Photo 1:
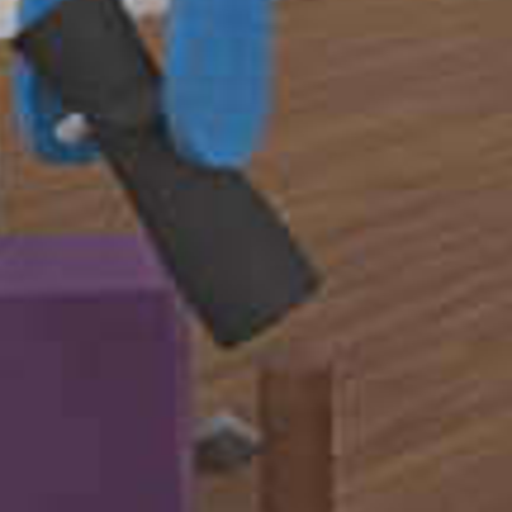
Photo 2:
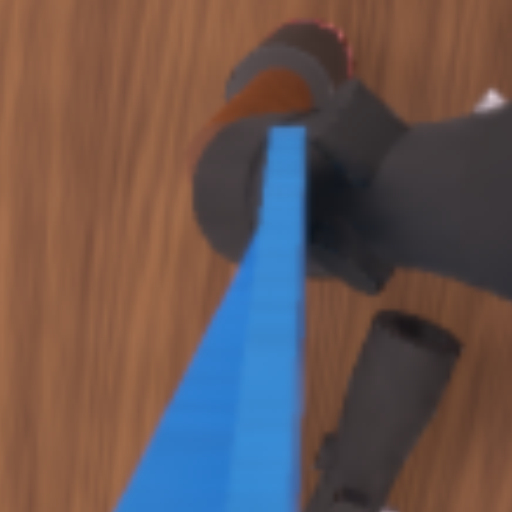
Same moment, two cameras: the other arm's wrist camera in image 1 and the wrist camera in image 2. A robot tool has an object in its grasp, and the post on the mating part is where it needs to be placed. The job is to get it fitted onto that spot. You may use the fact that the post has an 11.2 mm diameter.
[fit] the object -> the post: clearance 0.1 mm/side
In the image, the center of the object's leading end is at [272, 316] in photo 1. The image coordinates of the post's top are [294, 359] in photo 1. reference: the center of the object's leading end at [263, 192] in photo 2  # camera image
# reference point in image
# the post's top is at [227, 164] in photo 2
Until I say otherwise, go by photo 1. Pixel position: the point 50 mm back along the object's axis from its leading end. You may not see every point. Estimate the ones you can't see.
[86, 49]
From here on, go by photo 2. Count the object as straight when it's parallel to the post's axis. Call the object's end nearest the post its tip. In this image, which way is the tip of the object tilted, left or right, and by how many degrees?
Left, 32.1 degrees
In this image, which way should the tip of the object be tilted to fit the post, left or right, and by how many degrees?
Right, 32.1 degrees
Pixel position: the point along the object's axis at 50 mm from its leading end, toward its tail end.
[496, 197]
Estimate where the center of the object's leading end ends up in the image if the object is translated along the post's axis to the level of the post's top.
[268, 183]
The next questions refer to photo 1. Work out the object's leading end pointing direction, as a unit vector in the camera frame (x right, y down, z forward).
[0.57, 0.82, 0.04]
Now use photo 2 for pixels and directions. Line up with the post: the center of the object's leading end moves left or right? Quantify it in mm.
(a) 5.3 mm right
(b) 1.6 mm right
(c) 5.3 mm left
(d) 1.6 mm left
c
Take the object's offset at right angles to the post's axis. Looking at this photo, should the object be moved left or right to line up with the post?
It should be moved left.
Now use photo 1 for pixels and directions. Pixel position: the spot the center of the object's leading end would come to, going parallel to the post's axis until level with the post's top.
[273, 349]
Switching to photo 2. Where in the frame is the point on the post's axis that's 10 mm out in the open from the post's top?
[214, 181]
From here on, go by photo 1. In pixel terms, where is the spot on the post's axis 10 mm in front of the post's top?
[293, 296]
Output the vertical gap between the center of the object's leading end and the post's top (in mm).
5.4 mm
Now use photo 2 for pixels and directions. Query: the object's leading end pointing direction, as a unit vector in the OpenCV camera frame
[-0.45, 0.10, 0.89]
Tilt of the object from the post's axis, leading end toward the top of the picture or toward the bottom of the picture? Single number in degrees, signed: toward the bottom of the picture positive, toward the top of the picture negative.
10.9
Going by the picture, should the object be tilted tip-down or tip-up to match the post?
tip-up
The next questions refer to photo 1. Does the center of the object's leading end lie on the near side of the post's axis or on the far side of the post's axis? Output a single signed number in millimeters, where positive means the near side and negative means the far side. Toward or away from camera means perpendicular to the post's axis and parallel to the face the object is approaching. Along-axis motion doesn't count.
-4.7
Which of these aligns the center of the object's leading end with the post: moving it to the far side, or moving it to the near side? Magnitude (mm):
Near side, 4.7 mm
